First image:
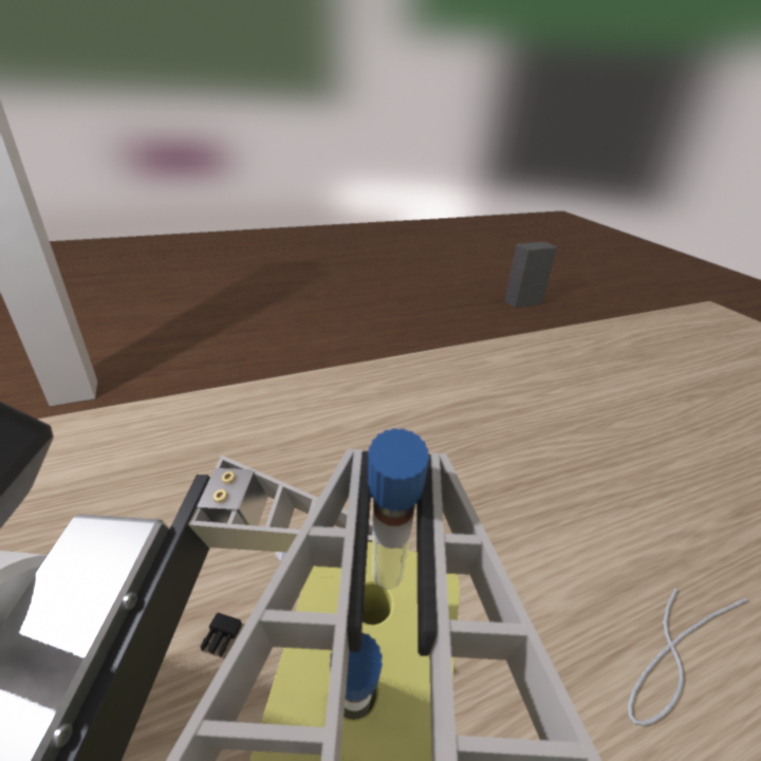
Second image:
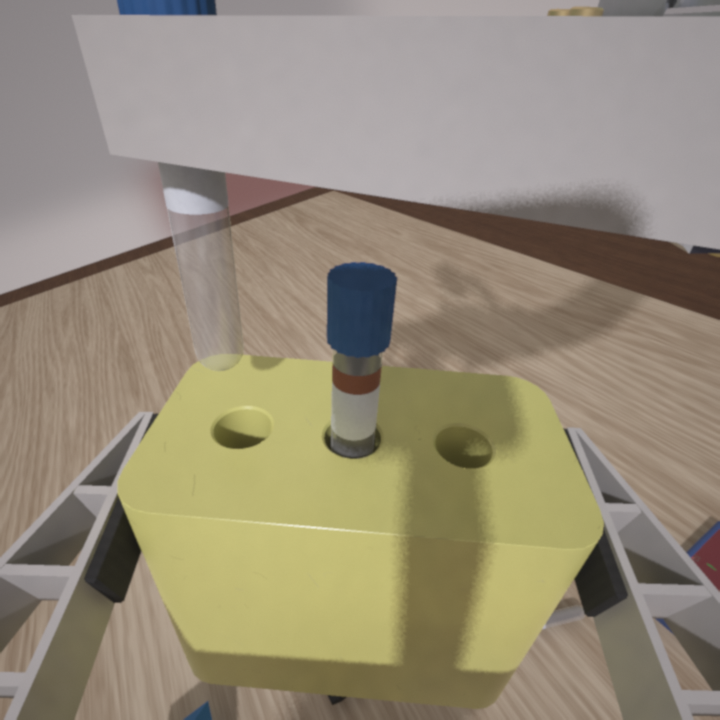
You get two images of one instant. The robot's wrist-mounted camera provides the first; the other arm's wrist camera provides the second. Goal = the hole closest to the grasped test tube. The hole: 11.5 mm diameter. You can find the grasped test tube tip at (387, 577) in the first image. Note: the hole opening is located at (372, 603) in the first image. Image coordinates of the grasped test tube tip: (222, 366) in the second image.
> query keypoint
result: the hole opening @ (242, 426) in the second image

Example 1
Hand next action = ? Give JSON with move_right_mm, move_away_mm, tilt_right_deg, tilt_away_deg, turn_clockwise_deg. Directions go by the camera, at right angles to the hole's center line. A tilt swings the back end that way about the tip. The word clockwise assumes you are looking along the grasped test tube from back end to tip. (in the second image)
{"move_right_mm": 2.1, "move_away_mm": -4.1, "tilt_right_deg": 0, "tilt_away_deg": 2, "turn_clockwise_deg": 0}
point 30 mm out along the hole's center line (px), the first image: (377, 562)
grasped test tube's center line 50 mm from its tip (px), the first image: (395, 487)
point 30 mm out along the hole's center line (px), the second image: (223, 292)
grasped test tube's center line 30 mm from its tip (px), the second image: (198, 208)
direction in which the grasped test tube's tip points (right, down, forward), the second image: [-0.07, 0.80, 0.60]
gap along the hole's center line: 12.6 mm
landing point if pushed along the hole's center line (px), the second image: (230, 414)
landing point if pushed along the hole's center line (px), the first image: (385, 593)
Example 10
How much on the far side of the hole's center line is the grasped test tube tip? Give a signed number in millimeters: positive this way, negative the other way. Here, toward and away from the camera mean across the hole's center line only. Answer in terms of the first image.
3.3
